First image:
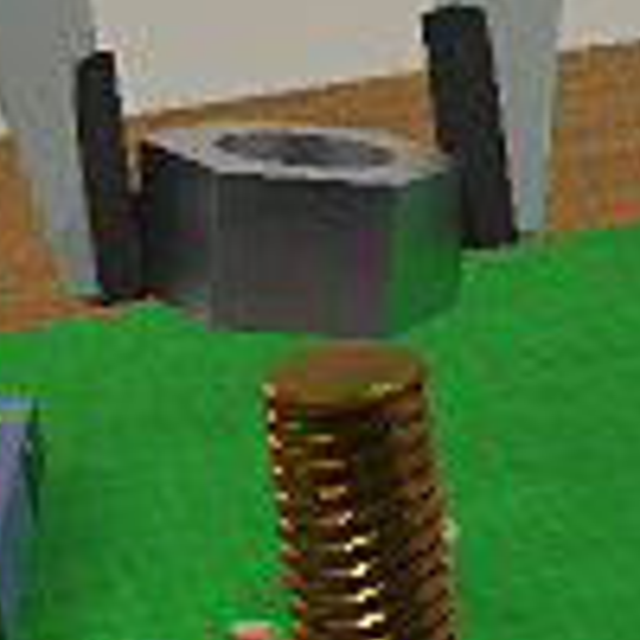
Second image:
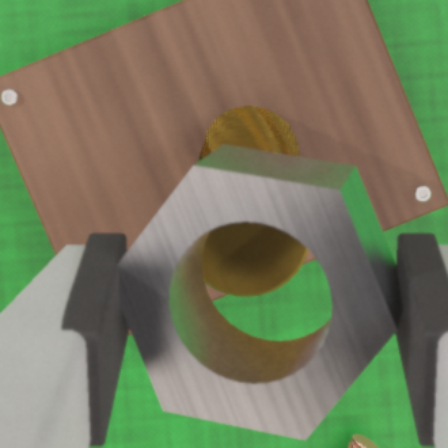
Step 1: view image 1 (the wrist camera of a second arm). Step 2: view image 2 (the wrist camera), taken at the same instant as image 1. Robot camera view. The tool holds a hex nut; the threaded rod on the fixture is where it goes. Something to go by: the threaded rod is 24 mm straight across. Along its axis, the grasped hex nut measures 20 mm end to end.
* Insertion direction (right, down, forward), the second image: [0.00, -0.08, 1.00]
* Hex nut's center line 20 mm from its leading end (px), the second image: (250, 302)

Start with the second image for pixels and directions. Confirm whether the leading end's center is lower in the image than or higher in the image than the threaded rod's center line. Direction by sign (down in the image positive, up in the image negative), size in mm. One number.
3.6

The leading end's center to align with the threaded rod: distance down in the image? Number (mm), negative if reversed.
-3.6
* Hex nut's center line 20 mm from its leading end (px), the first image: (306, 152)
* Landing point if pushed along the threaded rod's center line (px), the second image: (273, 253)
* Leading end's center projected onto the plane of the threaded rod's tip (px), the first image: (302, 365)
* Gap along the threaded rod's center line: 9.6 mm
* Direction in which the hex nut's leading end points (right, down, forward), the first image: [-0.11, 0.96, 0.25]
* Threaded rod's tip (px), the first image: (341, 367)
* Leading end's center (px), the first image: (293, 298)

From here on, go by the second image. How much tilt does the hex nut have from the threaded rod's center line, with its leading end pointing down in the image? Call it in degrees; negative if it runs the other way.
0
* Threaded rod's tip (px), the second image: (245, 233)
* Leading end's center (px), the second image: (274, 267)
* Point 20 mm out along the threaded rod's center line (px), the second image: (243, 262)
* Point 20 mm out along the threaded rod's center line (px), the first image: (325, 224)
